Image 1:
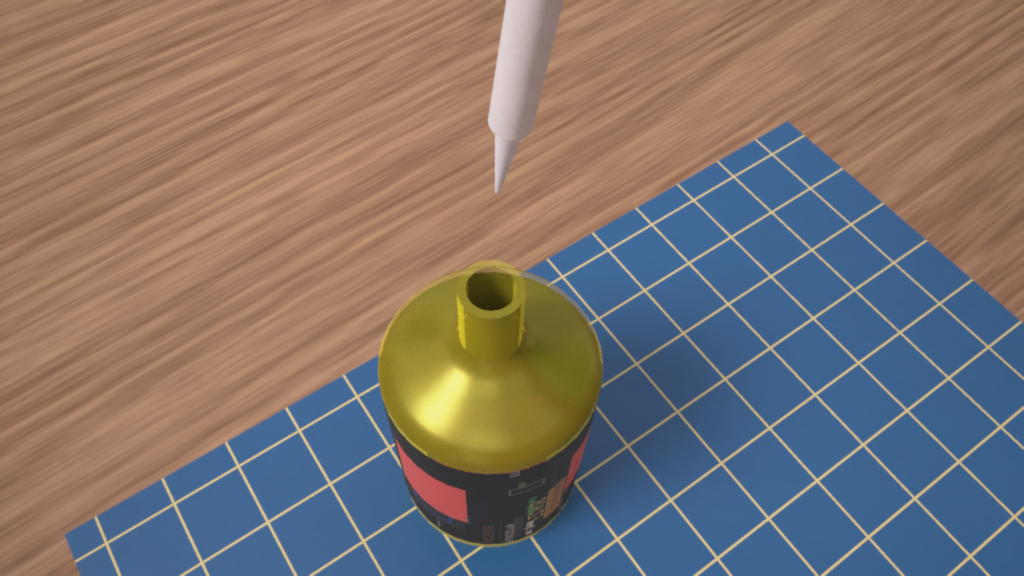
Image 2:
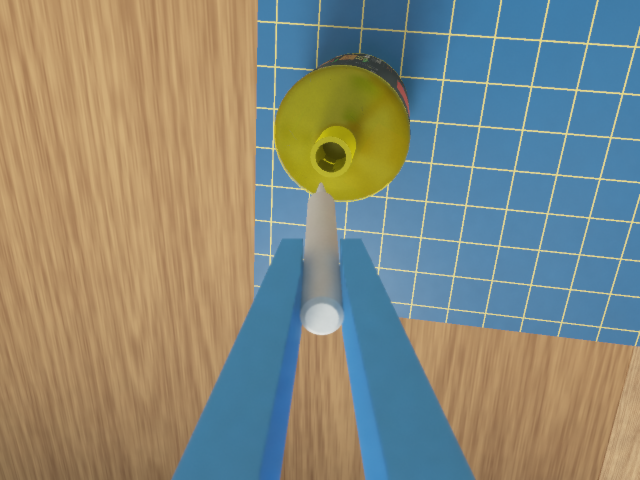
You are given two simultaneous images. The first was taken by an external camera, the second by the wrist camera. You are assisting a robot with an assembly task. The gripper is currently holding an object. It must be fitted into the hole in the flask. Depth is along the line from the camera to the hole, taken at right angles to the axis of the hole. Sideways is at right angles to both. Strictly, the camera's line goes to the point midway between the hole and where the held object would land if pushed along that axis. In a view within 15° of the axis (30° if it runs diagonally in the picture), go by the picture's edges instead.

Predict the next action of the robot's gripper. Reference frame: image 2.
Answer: Swing the object's rear end 7° to the left and 4° further from the camera, pivoting on its tip. Then slide it straight in.
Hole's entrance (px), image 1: (491, 288)
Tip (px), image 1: (497, 191)
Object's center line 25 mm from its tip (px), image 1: (512, 116)
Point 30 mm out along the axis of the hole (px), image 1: (491, 217)
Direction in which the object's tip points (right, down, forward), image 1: [-0.11, 0.44, 0.89]
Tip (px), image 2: (321, 184)
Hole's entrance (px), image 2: (330, 157)
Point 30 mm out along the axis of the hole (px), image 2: (321, 177)
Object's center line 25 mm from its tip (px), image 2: (321, 206)
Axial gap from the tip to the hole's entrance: 40.4 mm
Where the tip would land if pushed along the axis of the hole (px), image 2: (334, 156)
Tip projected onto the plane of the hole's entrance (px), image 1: (495, 291)
